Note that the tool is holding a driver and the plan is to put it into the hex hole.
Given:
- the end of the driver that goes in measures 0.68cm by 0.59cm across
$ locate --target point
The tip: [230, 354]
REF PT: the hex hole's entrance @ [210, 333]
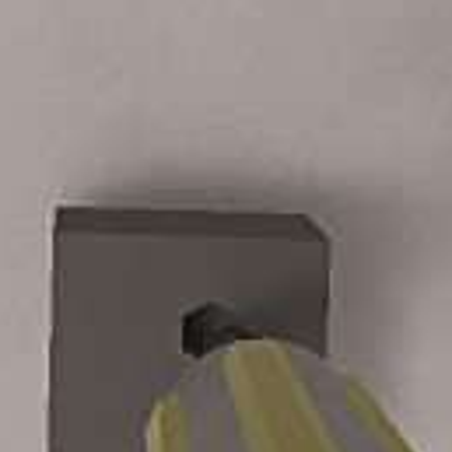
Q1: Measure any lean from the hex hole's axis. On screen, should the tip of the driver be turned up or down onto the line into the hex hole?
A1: up
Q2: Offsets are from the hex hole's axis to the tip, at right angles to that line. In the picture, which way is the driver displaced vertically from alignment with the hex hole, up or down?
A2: Down
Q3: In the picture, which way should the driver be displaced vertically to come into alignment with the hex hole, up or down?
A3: Up
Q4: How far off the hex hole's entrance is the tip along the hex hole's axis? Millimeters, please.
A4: Hard to tell from nearly end-on: roughly 0 to 23 mm. A look from the side would help.
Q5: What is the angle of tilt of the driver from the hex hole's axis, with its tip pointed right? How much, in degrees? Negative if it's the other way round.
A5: 2
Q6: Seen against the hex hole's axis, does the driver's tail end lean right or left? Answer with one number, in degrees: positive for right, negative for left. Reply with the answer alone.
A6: -2
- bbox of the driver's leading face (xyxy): [206, 329, 254, 380]
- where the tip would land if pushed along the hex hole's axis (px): [226, 343]
